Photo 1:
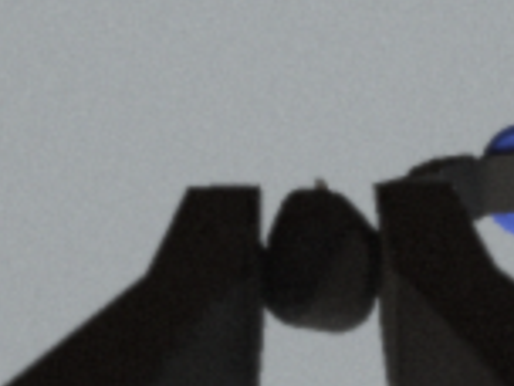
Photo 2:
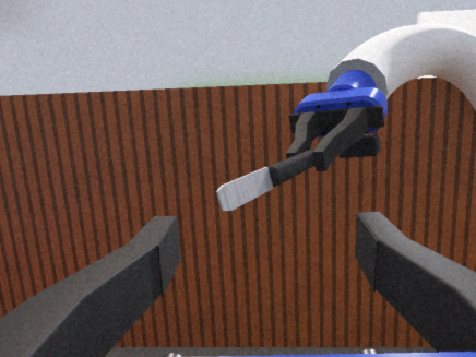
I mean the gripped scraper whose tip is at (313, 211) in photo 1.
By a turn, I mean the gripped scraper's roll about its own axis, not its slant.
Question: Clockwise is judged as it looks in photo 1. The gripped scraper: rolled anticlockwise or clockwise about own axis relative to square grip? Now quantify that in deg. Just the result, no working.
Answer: Clockwise, 10°
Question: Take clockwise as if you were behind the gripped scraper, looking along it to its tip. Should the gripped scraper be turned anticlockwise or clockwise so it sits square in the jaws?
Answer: Anticlockwise
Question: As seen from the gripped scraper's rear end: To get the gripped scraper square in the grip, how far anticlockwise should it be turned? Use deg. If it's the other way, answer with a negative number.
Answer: +10
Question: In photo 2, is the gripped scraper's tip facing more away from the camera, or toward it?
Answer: Toward
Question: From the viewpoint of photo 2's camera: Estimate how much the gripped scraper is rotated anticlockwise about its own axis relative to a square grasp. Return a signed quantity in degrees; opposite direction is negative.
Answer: +10
